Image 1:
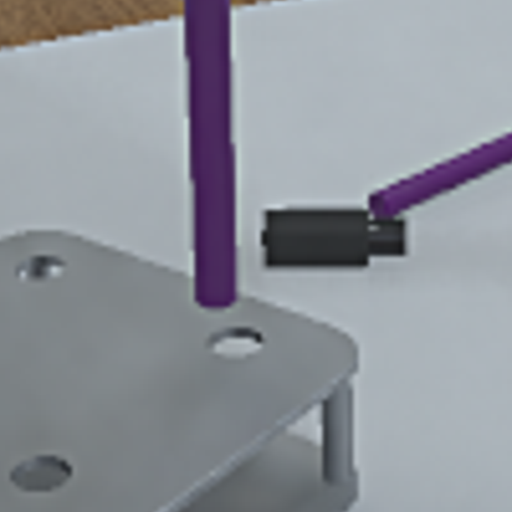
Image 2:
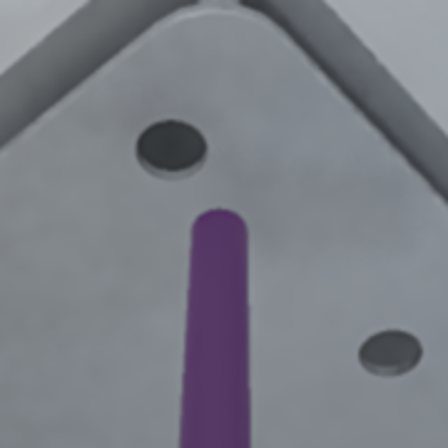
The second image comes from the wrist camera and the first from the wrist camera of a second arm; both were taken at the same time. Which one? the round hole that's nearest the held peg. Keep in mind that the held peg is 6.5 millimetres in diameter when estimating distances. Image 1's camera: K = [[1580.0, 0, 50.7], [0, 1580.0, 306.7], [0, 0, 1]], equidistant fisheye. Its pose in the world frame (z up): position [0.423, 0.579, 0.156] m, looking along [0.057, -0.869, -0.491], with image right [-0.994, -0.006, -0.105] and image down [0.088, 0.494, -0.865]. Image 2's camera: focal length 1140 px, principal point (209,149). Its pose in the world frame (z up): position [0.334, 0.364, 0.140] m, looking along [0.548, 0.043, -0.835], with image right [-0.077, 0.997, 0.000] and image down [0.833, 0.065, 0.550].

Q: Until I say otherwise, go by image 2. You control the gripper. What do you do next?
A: Move the held peg 5.7 mm left and 3.3 mm toward the camera. Then slide it straight in.
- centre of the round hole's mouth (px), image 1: (235,341)
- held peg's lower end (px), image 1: (216,301)
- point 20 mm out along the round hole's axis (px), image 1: (229,228)
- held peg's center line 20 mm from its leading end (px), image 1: (212,180)
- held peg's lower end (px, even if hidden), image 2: (219,229)
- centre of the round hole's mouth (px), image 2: (171,150)
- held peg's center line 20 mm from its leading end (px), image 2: (216,348)
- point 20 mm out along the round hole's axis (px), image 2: (166,256)
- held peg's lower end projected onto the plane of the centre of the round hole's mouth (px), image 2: (218,174)
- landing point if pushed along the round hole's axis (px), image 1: (220,362)
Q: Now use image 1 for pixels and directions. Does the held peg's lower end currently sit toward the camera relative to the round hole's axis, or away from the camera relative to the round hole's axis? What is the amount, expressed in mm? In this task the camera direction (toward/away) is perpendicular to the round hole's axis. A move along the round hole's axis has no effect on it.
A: toward, 6.0 mm
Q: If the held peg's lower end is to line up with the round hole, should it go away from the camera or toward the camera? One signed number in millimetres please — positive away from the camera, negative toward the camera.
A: 6.0
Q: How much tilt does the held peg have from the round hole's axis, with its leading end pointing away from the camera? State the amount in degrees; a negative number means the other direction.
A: -1.4
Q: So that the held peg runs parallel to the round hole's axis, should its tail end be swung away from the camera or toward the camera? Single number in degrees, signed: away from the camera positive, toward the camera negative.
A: -1.4
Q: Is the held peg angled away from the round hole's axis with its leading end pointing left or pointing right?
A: left
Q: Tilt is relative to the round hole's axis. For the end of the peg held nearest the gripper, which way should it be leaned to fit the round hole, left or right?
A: left
